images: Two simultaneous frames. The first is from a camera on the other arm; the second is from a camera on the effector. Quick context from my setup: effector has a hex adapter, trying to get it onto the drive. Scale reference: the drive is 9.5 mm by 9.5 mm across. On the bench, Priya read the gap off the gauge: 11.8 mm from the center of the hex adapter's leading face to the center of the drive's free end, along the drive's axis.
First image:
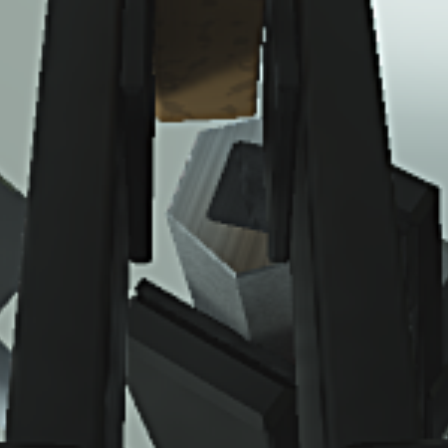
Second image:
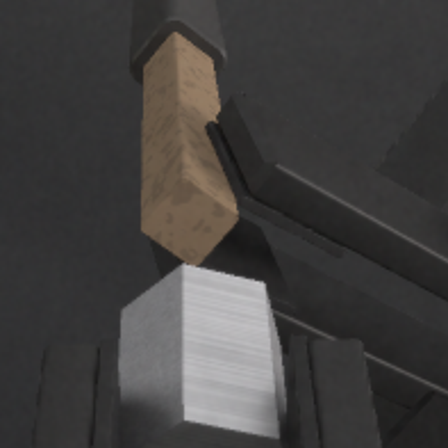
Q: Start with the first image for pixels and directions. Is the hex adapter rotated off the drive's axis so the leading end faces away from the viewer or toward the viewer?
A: away
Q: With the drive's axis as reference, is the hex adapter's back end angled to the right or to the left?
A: right
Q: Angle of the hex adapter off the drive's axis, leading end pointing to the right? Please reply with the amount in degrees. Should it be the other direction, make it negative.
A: -8.9
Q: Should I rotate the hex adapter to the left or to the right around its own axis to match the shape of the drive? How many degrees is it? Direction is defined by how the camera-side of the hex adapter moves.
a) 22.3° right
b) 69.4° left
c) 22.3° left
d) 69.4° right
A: a
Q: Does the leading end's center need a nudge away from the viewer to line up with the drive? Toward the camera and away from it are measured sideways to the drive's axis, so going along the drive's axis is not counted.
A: yes
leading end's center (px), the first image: (266, 188)
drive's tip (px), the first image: (203, 77)
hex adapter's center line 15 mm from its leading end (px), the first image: (280, 259)
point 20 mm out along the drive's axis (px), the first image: (200, 174)
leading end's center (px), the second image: (202, 326)
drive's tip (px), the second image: (189, 223)
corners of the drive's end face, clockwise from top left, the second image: (184, 176), (240, 217), (195, 268), (138, 229)
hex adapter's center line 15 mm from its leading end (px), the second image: (204, 410)
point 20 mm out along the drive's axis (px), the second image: (195, 298)
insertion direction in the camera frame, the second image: [-0.06, -0.39, 0.92]
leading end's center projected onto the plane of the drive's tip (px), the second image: (198, 281)
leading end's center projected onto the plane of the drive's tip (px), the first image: (272, 131)
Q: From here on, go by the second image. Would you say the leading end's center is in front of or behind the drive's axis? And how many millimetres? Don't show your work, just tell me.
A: 8.7 mm behind
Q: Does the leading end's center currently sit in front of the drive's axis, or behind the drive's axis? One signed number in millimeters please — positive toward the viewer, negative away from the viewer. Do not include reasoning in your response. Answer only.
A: -8.7
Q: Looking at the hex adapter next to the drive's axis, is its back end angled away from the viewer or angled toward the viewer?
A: away
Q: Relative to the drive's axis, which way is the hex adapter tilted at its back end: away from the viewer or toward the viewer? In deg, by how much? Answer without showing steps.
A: 9.4° away
